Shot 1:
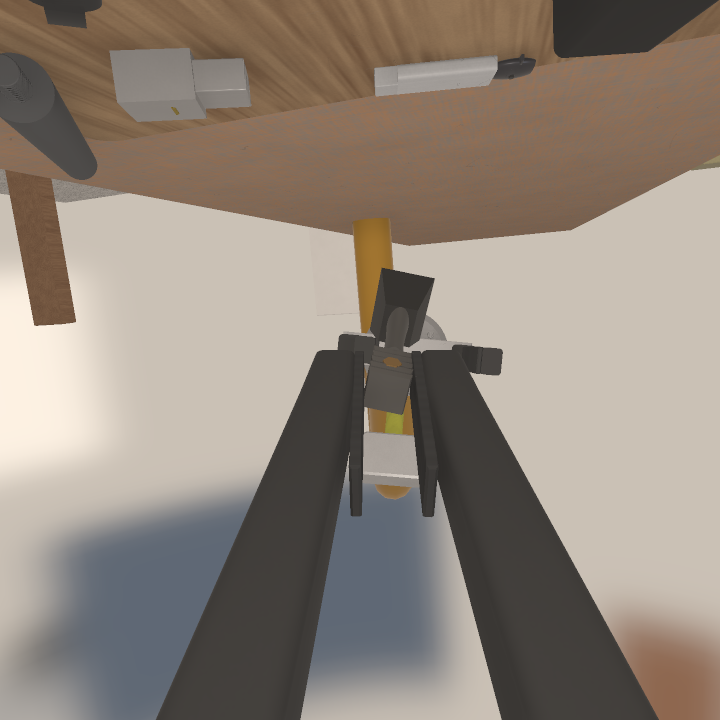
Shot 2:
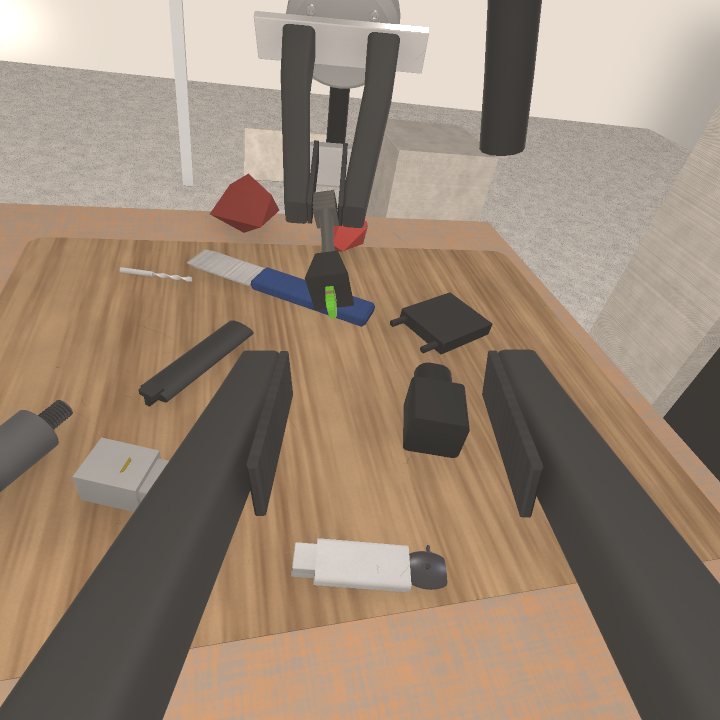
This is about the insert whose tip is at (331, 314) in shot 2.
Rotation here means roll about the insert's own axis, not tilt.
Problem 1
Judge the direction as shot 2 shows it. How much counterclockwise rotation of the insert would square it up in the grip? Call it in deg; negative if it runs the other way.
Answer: -10
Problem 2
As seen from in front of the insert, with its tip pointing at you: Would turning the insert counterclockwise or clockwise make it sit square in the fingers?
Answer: Clockwise
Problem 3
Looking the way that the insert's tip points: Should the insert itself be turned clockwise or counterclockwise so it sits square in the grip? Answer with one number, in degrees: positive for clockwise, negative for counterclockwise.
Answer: -10
